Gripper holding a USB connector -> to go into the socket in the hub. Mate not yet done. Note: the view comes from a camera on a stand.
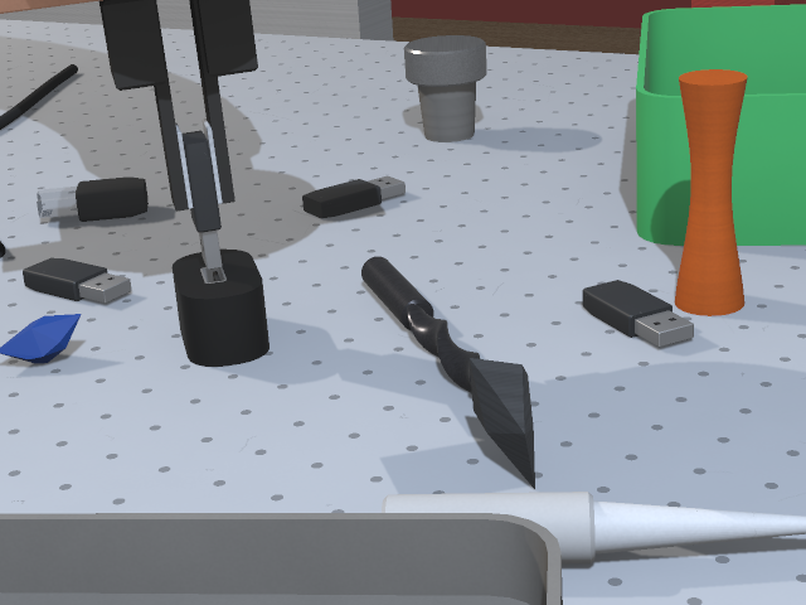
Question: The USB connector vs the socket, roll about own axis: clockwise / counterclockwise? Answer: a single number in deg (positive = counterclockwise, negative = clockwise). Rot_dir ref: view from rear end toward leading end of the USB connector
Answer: 0

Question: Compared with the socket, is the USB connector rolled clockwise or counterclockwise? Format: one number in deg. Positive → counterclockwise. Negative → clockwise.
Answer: 0

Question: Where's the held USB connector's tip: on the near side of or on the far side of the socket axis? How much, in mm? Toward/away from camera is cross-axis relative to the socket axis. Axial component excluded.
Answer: 4.5 mm to the far side

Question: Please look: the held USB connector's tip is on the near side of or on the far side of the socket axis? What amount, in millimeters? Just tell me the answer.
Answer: 4.5 mm to the far side

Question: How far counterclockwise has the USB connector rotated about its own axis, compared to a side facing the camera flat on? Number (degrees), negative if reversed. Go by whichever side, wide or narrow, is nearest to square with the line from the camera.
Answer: +5

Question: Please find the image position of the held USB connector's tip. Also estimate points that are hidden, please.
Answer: (212, 262)

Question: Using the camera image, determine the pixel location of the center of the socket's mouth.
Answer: (213, 274)

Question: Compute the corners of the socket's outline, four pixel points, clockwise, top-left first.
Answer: (202, 268), (219, 266), (225, 280), (207, 283)

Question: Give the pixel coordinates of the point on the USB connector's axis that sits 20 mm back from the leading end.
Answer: (202, 198)

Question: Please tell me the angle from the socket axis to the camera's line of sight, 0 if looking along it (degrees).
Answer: 70

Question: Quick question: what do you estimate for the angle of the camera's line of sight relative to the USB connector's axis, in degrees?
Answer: 70

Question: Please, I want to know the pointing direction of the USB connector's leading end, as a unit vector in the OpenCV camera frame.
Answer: [0.09, 0.92, 0.37]

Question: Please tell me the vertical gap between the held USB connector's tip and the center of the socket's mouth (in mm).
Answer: 2.2
